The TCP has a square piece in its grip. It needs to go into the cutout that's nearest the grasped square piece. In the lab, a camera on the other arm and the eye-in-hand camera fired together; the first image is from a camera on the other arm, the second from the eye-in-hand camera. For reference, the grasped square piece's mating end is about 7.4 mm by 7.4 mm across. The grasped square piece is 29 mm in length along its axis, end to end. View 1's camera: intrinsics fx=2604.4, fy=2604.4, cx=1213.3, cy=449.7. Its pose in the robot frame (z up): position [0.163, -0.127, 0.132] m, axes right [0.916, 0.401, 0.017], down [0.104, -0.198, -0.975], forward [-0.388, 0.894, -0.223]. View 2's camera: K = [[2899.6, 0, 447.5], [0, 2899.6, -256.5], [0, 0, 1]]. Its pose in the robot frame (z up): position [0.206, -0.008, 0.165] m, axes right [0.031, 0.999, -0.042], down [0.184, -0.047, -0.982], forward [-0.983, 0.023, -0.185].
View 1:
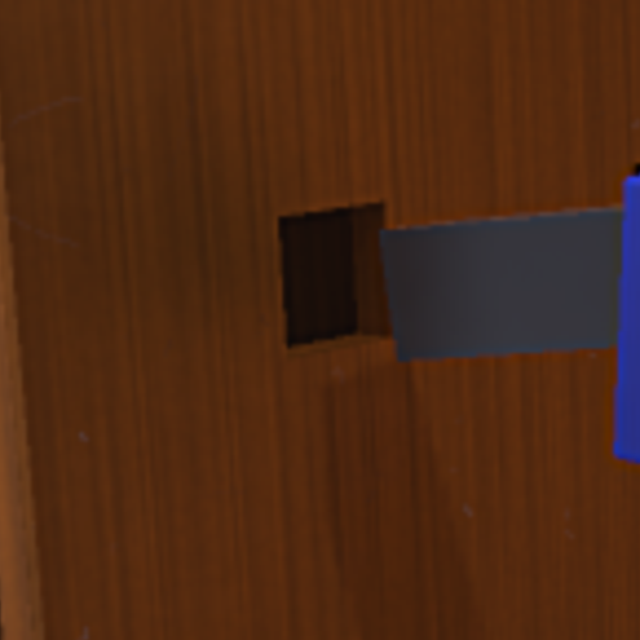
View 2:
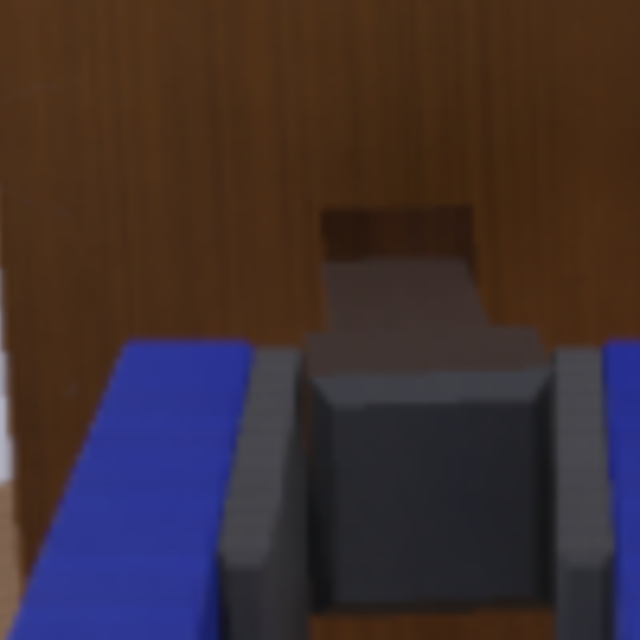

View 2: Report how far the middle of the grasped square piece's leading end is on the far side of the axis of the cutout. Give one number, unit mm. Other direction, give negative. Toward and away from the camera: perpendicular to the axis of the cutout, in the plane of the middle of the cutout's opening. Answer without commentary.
-0.1

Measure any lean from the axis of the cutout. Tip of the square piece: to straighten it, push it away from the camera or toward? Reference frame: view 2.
Toward

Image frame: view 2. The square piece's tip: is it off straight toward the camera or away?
Away, by 9°.

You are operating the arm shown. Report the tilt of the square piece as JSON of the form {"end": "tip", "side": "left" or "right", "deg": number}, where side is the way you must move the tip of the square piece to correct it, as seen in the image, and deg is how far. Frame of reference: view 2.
{"end": "tip", "side": "right", "deg": 5}

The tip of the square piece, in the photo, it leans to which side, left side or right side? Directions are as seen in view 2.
left

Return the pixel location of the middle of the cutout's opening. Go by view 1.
[336, 279]

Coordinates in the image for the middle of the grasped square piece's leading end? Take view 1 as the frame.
[429, 289]

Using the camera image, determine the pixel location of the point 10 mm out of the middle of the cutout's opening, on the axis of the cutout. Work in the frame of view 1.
[465, 294]

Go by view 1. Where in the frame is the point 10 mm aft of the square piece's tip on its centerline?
[574, 278]

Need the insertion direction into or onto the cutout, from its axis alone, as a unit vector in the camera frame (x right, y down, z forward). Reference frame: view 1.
[-0.89, -0.12, 0.45]

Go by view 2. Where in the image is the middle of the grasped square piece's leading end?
[393, 330]

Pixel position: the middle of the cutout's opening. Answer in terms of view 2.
[400, 280]

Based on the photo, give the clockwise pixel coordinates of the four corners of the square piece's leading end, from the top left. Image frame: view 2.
[321, 262], [463, 257], [465, 398], [323, 403]

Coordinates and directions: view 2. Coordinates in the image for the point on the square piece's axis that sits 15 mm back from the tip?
[412, 408]

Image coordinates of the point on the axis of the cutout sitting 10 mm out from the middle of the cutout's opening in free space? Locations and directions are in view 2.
[390, 352]

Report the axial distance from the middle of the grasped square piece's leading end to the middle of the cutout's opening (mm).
7.2 mm

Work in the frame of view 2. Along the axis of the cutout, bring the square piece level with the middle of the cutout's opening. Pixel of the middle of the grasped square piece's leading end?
[400, 279]

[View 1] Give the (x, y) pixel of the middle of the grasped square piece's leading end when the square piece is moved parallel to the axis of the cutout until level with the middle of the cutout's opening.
[337, 278]

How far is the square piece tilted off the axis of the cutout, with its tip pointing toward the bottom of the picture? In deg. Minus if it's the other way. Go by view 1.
+9
